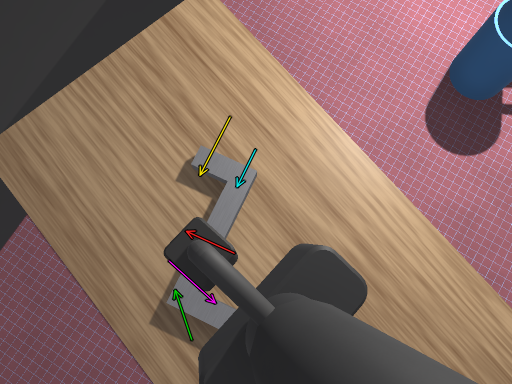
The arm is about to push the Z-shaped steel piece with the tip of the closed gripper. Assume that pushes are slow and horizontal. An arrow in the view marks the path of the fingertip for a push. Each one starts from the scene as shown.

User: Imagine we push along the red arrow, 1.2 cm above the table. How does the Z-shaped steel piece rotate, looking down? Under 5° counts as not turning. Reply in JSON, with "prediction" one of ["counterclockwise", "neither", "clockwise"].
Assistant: {"prediction": "clockwise"}

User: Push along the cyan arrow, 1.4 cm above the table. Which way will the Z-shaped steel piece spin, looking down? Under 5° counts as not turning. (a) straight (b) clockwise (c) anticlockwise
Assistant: a

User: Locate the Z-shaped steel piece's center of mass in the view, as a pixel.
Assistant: (214, 235)
